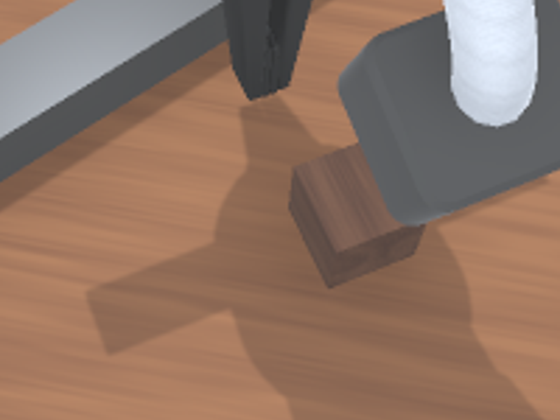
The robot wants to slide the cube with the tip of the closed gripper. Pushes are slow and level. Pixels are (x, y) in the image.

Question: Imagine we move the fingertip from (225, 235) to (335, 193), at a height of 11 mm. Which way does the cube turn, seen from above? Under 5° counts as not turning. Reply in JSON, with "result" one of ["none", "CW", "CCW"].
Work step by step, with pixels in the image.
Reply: In the image, it goes mostly right.
The center of mass is at (355, 212). Projected to the push's height, it's at (354, 216).
The push's line passes above the center of mass.
Pushing right, above the center of mass, turns it clockwise.
Answer: {"result": "CW"}
